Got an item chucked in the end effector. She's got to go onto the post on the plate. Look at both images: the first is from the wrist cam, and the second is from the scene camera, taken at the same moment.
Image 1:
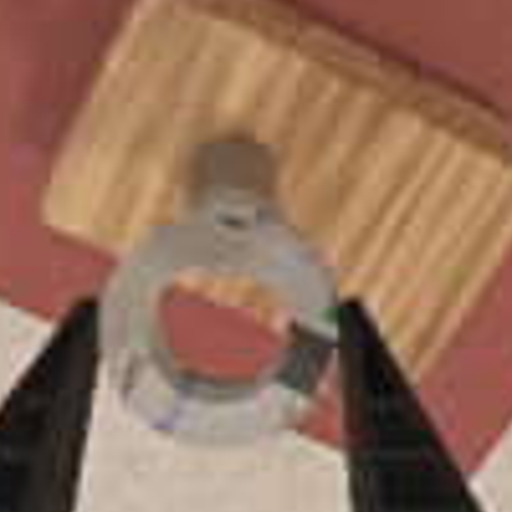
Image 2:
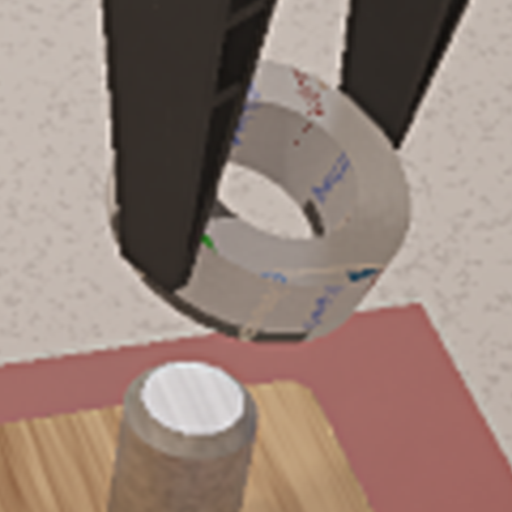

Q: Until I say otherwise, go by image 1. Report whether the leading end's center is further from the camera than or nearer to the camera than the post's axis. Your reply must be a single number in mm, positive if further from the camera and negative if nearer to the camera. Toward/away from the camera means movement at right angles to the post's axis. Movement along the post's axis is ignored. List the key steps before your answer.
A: Image 1: leading end at [226, 316], post at [229, 238]
Image 2: leading end at [236, 229], post at [193, 397]
Let g be the gap along the axis, d the offset away from image 1's camera, and s the offset to the right in image 1
s ≈ 0.2 mm
In image 1 it looks 10.4 mm out along the axis: 0.45 g + 0.9 d = 10.4
In image 2 it looks 18.5 mm out along the axis: 0.71 g + 0.45 d - 0.54 s = 18.5
Solving: g = 27.6 mm, d = -2.3 mm
=> -2.3

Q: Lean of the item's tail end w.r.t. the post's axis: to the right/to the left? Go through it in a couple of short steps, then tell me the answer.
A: Leading end at [226, 316]
10 mm back along its center line: [217, 334]
If it were straight, that would be at [224, 355]
The difference has a component of 8.2 px to the left
At about 7.93 px/mm, that's 8.2 / 7.93 = 1.0 mm
Its tail end leans asin(1.0 / 10) = 6° that way, so its leading end points to the right
=> left

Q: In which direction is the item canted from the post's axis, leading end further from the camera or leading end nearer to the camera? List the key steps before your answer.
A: Leading end at [226, 316]
10 mm back along its center line: [217, 334]
If it were straight, that would be at [224, 355]
The difference has a component of 19.0 px nearer to the camera
At about 6.81 px/mm, that's 19.0 / 6.81 = 2.8 mm
Its tail end leans asin(2.8 / 10) = 16° that way, so its leading end points further from the camera
=> further
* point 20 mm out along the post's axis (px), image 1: [226, 302]
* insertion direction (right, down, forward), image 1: [0.01, -0.49, 0.87]
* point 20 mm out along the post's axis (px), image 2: [216, 268]
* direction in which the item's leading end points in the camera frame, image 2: [-0.26, 0.58, 0.77]
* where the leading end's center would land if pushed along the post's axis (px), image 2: [204, 408]
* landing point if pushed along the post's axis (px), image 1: [231, 226]

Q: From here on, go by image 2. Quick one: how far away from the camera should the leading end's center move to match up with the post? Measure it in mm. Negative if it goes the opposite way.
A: 1.4

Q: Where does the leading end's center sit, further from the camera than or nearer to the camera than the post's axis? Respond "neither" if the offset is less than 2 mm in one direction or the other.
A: neither
